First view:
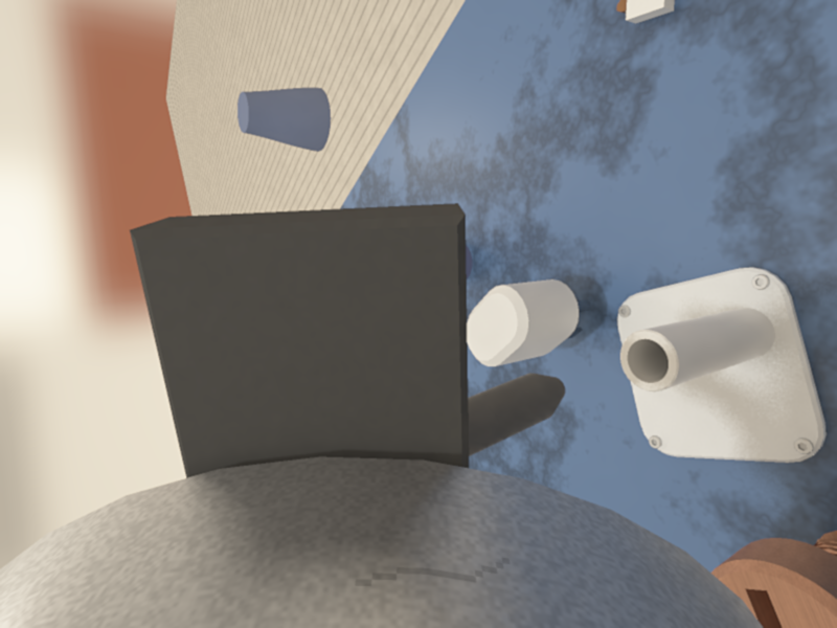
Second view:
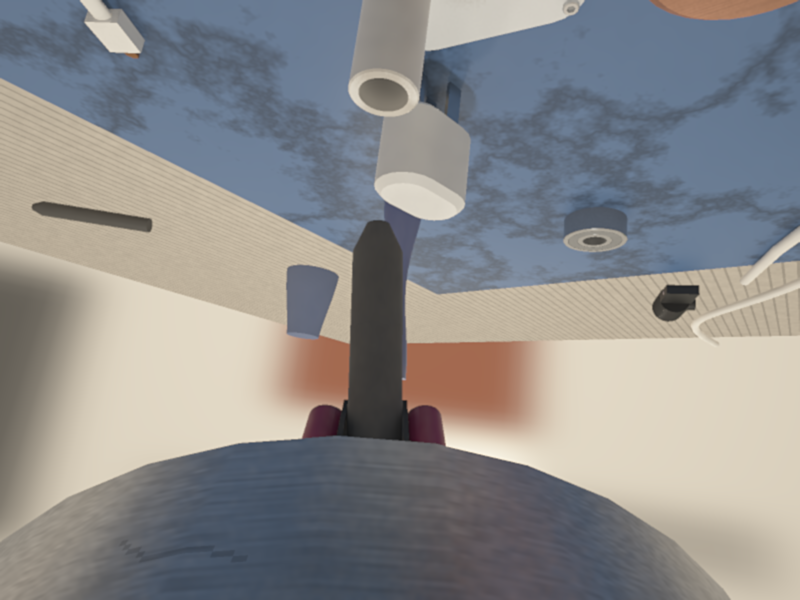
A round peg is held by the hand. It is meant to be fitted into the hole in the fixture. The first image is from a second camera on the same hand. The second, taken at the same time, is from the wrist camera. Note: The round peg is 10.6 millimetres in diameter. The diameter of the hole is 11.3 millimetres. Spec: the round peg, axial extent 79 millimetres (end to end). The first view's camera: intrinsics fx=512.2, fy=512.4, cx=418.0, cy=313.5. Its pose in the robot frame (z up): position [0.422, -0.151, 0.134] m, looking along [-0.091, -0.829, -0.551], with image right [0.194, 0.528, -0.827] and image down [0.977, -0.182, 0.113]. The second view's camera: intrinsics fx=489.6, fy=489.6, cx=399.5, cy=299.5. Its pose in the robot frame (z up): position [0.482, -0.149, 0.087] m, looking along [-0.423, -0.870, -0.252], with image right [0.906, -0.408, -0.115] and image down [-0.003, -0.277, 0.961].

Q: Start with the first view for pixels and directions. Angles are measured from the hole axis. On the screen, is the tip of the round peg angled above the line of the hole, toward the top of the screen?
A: Yes
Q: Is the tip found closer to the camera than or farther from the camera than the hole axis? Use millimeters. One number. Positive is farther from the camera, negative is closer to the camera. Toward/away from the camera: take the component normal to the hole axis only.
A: 4.1
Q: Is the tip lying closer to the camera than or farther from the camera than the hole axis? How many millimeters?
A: 4.1 mm farther
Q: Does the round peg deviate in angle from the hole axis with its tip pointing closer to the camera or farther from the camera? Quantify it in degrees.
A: 3° closer
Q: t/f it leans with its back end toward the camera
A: false
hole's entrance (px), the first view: (647, 360)
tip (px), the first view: (556, 387)
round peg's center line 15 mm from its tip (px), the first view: (508, 408)
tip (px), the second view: (378, 224)
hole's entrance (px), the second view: (383, 95)
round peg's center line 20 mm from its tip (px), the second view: (376, 316)
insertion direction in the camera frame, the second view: [0.11, -0.96, 0.25]
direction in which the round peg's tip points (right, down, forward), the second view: [0.00, -0.96, 0.26]
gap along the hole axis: 29.3 mm
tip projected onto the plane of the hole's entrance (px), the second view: (394, 106)
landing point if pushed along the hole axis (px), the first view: (633, 365)
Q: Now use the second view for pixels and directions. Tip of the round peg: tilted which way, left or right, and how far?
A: 6° to the left
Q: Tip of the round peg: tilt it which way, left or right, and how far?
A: 6° to the right
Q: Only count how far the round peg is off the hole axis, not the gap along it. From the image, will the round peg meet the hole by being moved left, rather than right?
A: Yes
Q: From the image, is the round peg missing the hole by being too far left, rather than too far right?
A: No
